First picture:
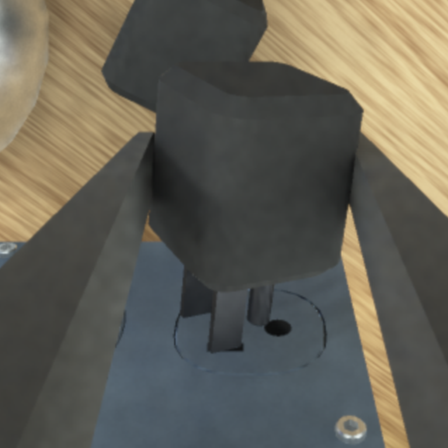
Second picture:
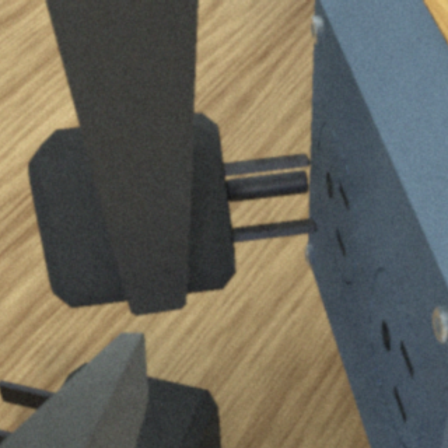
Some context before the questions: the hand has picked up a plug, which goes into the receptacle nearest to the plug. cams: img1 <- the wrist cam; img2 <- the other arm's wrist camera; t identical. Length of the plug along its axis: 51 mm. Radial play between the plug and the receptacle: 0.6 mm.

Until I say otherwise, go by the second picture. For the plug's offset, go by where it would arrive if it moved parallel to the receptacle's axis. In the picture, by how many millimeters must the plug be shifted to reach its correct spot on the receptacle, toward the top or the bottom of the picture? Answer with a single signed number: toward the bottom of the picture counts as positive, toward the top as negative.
+3.9 mm
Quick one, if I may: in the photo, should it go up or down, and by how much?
Down, 3.9 mm
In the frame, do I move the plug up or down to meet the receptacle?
down
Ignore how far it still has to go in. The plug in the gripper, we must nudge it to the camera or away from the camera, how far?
Away from the camera, 8.2 mm.
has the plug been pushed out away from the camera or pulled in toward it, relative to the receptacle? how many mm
pulled in toward the camera, 8.2 mm
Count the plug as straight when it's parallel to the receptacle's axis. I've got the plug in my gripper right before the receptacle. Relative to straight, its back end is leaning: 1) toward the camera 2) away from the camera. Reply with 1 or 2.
2
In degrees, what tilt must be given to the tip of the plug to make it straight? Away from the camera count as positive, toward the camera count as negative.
+7.5°
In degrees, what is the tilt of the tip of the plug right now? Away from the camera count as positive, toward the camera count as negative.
-7.5°
